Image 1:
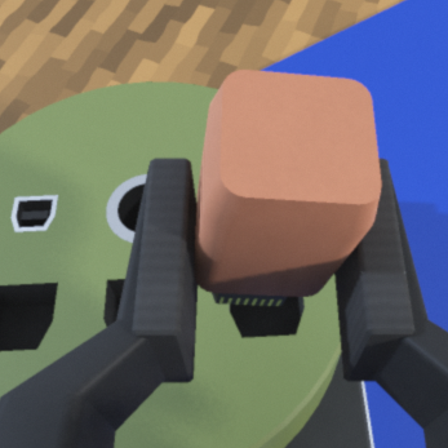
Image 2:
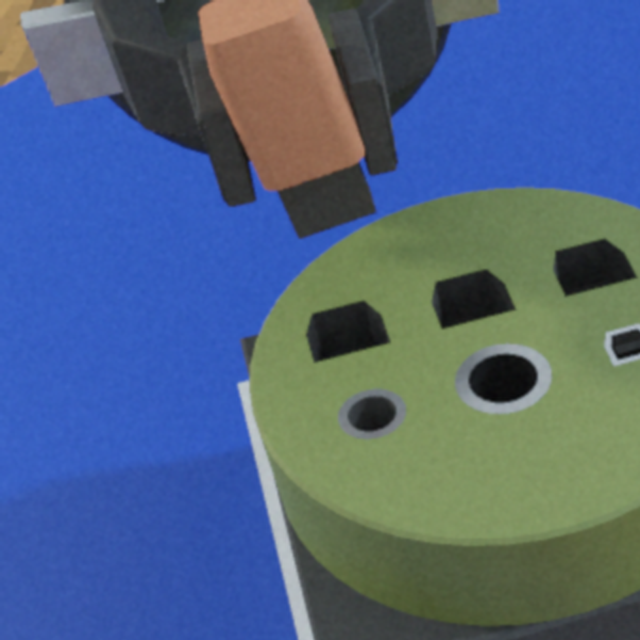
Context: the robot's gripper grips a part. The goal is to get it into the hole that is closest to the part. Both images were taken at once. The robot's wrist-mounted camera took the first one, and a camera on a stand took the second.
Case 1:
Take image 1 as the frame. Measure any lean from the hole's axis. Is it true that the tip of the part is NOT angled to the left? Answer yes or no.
no
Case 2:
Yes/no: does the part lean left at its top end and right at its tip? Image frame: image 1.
no
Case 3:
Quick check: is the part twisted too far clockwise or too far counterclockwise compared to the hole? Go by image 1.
clockwise
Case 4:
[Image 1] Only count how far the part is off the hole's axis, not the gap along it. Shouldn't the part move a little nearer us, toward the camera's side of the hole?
No
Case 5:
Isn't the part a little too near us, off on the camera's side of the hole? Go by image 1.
Yes
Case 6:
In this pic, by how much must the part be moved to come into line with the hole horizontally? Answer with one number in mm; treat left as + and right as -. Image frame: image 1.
-3.5 mm
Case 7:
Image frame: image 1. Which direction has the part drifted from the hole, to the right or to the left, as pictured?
It has drifted to the left.
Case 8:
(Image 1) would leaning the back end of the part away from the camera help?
yes
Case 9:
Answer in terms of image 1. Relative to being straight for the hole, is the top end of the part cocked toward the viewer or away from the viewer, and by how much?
Toward the viewer, 6°
